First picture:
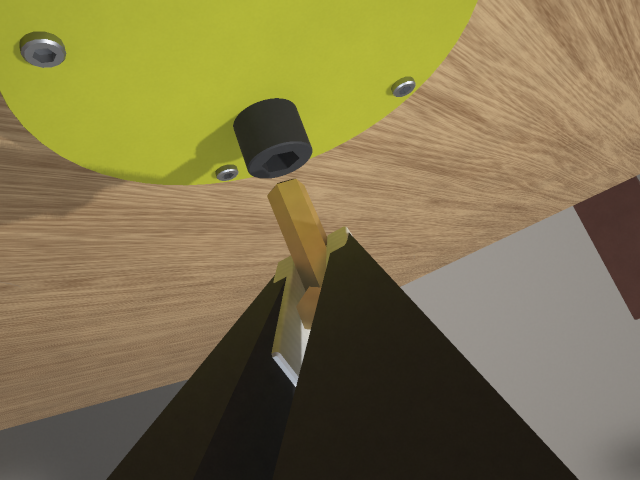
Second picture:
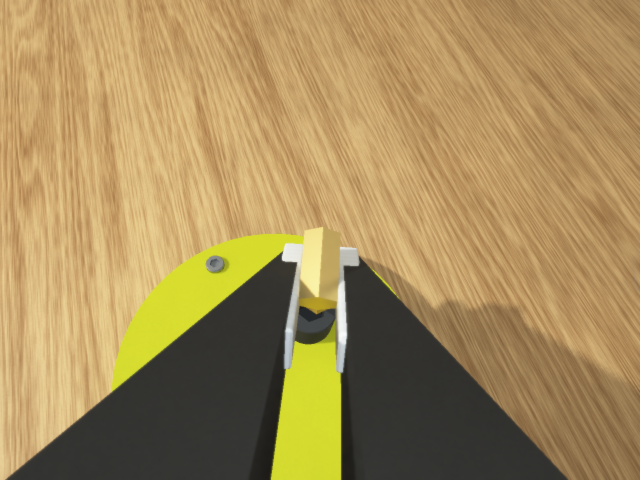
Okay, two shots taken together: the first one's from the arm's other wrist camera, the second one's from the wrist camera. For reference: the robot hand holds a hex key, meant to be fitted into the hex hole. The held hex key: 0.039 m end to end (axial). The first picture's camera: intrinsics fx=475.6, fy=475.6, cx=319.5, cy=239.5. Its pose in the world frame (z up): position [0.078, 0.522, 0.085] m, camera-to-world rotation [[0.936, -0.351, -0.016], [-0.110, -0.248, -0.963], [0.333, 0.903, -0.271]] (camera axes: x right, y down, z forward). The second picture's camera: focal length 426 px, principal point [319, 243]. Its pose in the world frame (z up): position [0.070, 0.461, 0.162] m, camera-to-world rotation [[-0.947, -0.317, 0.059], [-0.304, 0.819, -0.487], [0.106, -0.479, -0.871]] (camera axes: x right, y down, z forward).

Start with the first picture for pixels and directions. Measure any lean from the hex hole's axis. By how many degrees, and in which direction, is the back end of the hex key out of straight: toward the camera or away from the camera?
5°, toward the camera

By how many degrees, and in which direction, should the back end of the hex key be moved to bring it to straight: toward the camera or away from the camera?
5°, away from the camera

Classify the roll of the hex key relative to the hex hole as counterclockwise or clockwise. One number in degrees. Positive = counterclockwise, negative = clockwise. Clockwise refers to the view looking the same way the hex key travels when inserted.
+4

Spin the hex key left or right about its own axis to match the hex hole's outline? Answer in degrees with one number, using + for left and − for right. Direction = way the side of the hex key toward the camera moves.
-4

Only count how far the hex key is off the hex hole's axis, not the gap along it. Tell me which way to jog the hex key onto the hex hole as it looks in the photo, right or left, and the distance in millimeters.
Right, 1 millimeter

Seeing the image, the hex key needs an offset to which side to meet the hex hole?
The right

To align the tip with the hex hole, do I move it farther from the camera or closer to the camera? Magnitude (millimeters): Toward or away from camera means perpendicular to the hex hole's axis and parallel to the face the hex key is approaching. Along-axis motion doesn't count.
closer, 1 mm
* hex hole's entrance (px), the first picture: [280, 162]
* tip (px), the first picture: [285, 188]
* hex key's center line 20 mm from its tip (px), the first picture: [314, 257]
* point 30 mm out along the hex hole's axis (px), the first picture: [320, 270]
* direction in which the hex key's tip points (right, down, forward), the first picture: [-0.37, -0.86, 0.35]
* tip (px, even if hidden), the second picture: [317, 299]
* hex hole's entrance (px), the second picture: [311, 307]
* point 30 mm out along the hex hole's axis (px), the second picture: [321, 267]
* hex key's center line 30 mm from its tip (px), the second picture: [320, 262]
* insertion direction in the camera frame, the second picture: [-0.11, 0.48, 0.87]
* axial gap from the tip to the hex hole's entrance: 7 mm
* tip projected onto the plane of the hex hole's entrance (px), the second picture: [315, 307]
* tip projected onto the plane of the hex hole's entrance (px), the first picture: [276, 164]
